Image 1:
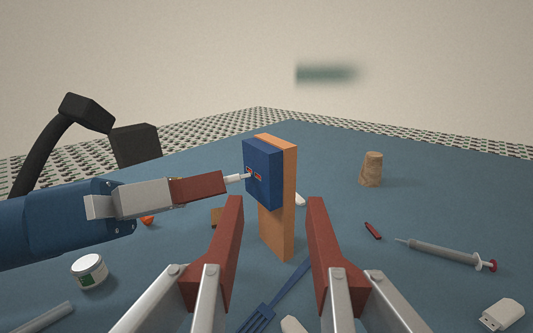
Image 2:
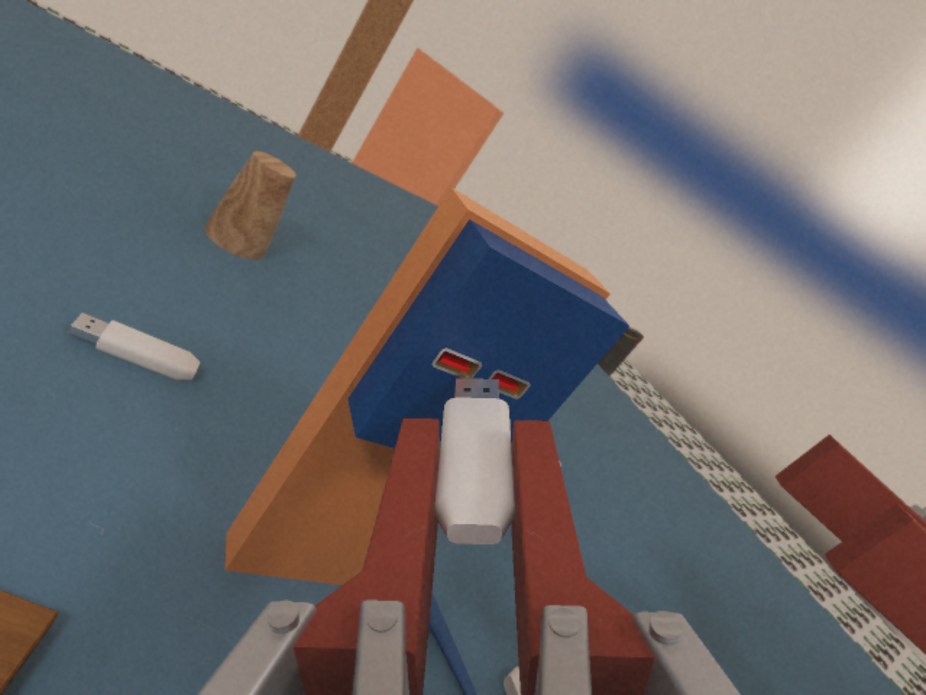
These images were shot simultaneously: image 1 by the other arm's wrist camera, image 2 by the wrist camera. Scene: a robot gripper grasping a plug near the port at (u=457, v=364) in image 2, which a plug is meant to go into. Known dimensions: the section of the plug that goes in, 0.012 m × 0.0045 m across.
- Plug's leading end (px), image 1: (250, 175)
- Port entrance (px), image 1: (249, 170)
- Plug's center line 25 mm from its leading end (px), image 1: (228, 180)
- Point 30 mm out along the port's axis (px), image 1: (225, 177)
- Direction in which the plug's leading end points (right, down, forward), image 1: [0.95, -0.23, 0.20]
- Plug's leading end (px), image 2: (476, 384)
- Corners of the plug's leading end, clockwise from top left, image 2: (455, 377), (498, 378), (497, 391), (455, 390)
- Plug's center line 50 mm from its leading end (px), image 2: (474, 520)
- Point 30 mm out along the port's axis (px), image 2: (492, 439)
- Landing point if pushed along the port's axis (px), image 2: (473, 378)
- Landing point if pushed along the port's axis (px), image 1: (252, 174)
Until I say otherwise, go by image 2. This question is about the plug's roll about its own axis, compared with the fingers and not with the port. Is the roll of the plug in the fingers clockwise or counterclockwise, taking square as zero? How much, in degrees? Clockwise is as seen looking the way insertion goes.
0°
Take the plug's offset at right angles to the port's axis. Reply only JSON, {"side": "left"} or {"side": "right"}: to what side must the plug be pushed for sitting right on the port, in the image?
{"side": "left"}
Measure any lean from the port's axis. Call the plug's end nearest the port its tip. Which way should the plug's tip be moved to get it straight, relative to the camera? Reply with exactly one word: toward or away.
toward
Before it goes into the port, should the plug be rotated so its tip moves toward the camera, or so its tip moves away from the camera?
It should be rotated so its tip moves toward the camera.
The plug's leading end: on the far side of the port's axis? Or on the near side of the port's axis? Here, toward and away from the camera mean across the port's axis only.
Far side
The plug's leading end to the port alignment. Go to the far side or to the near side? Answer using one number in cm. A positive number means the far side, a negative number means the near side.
-0.74
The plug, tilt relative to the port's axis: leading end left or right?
Right
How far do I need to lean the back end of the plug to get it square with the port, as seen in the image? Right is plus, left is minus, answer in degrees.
15°
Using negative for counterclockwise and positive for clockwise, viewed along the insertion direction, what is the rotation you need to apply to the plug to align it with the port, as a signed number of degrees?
+34°
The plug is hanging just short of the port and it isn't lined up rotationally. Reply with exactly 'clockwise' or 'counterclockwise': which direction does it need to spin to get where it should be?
clockwise
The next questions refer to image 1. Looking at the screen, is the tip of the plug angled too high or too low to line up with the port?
Too low
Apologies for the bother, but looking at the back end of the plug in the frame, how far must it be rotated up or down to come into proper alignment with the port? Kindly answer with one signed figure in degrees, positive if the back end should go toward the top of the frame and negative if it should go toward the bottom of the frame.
-4°
